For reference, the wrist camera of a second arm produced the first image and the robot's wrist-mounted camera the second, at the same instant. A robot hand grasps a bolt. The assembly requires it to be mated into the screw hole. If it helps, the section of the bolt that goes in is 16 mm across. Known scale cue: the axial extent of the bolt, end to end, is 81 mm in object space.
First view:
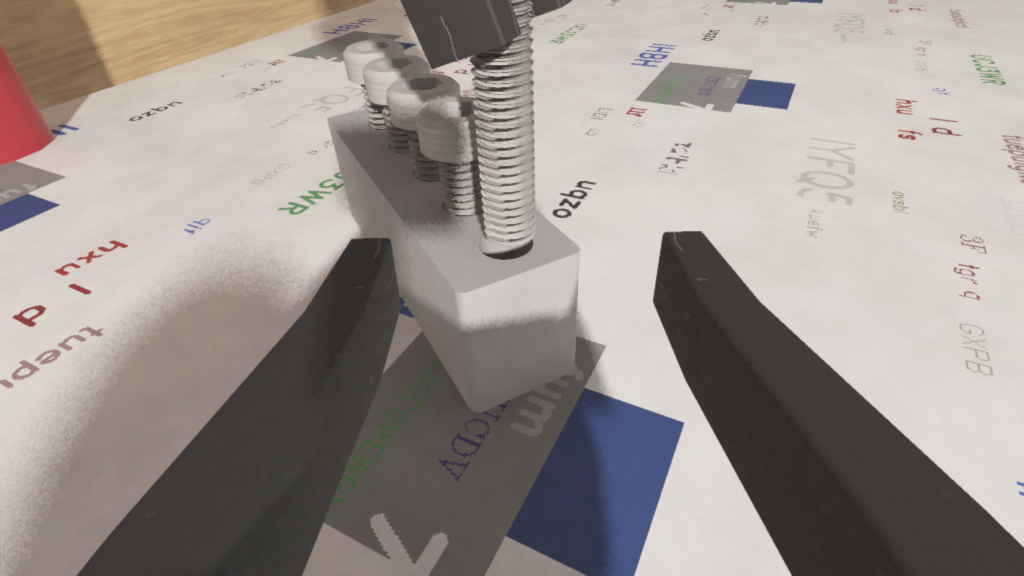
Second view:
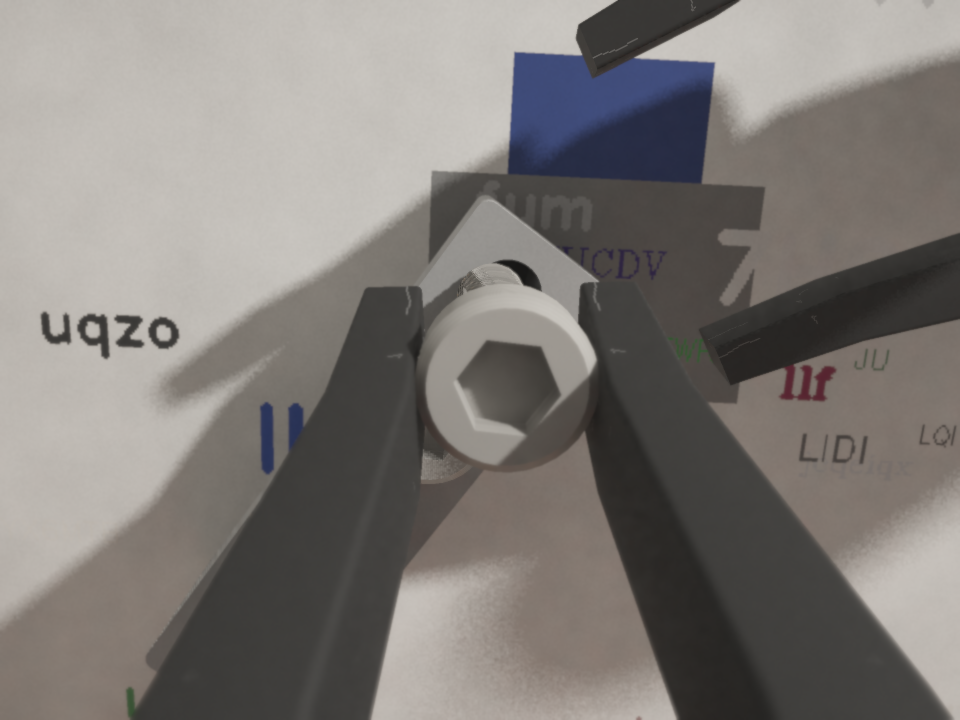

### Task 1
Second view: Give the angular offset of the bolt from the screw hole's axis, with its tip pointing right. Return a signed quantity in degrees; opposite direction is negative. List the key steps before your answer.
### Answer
Tip at (491, 296)
50 mm back along its center line: (499, 340)
If it were straight, that would be at (497, 341)
The difference has a component of 1.4 px right
At about 5.87 px/mm, that's 1.4 / 5.87 = 0.2 mm
Its tail end leans asin(0.2 / 50) = 0° that way
=> 0
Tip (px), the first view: (510, 232)
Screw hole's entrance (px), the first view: (506, 243)
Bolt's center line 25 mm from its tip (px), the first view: (506, 155)
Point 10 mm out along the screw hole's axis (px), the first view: (504, 215)
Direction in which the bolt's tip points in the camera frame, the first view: [0.04, 0.78, 0.63]
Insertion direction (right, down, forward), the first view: [0.04, 0.78, 0.62]
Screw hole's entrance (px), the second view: (507, 294)
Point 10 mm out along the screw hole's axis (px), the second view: (509, 300)
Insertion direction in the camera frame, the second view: [-0.01, -0.23, 0.97]
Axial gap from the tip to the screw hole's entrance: 1.6 mm
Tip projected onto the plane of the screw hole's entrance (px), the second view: (491, 295)
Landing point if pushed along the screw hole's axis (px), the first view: (510, 237)
